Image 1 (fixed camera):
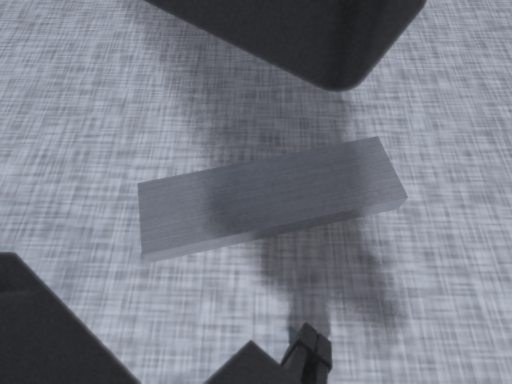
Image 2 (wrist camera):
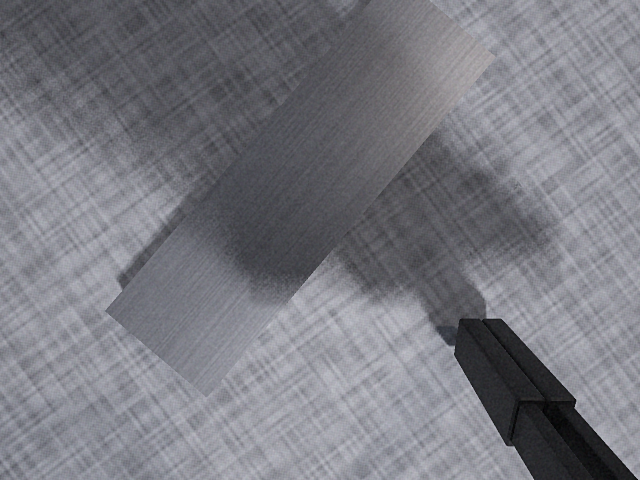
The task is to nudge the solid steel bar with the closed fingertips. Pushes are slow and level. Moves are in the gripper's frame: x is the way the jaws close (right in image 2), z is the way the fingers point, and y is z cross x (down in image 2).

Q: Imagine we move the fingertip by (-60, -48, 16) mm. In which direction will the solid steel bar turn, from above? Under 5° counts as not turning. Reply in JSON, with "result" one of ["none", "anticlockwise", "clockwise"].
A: {"result": "none"}

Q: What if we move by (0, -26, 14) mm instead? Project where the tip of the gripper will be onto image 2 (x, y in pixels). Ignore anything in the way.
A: (472, 251)

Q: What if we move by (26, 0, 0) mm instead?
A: (555, 338)
